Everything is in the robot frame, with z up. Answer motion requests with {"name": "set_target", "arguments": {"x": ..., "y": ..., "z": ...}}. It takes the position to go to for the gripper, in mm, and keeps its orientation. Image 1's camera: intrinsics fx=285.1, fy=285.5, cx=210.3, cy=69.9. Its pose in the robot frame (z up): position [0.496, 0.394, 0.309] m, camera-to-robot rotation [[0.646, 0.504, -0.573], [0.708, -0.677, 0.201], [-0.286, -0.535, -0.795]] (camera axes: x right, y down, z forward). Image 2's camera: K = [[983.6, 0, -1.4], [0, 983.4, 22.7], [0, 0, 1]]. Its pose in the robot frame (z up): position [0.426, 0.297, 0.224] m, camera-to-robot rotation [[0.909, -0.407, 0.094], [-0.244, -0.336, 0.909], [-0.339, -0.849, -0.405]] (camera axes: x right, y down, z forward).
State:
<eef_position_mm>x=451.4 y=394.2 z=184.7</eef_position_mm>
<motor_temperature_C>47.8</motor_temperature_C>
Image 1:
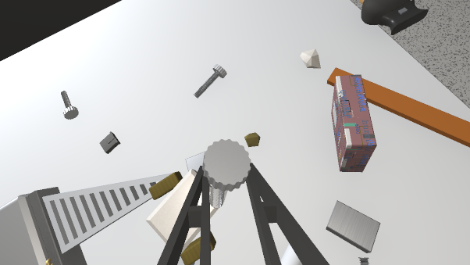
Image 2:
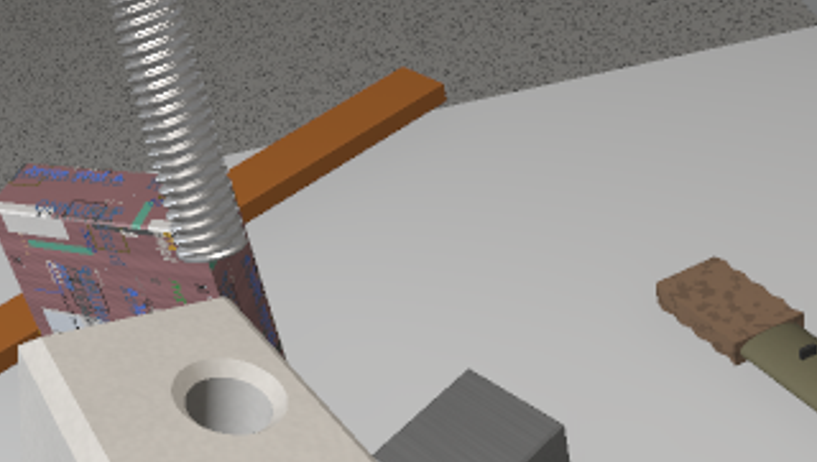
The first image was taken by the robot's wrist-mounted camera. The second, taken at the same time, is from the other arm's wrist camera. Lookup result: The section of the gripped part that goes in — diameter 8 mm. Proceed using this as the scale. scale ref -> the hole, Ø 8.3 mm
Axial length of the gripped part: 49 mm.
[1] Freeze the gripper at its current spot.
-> {"name": "set_target", "arguments": {"x": 451.4, "y": 394.2, "z": 184.7}}
